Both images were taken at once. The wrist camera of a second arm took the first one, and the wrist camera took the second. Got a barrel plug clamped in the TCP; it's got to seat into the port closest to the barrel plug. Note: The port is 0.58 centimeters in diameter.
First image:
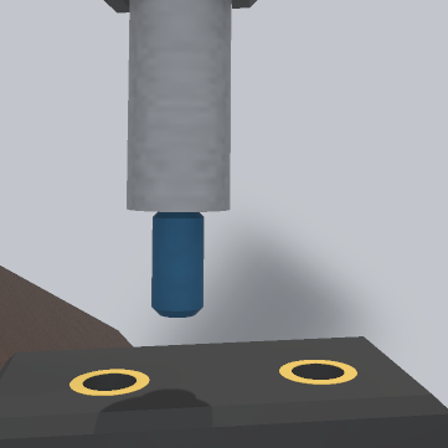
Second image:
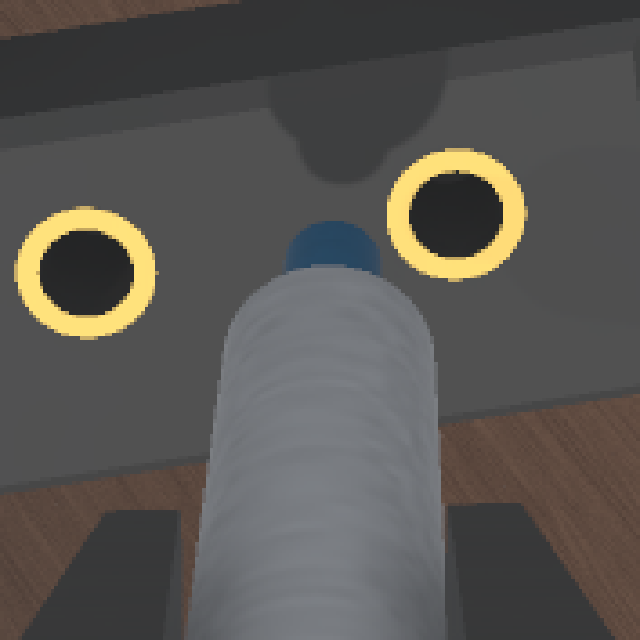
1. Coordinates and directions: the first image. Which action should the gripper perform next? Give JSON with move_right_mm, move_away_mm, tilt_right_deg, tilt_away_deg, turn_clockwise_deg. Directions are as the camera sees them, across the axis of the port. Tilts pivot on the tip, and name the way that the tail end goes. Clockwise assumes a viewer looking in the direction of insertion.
{"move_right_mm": -7.3, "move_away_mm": 2.1, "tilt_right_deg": -2, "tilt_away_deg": -2, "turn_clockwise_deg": 0}
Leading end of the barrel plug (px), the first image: x=177, y=314
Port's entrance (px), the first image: x=109, y=382
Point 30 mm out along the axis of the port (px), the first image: x=105, y=102
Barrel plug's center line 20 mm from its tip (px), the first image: x=179, y=124
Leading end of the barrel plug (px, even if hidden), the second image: x=333, y=257
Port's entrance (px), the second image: x=456, y=214
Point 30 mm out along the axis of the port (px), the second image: x=496, y=496
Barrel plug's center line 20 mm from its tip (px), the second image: x=324, y=463
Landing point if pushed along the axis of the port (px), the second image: x=332, y=201
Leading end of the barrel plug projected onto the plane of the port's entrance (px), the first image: x=178, y=385
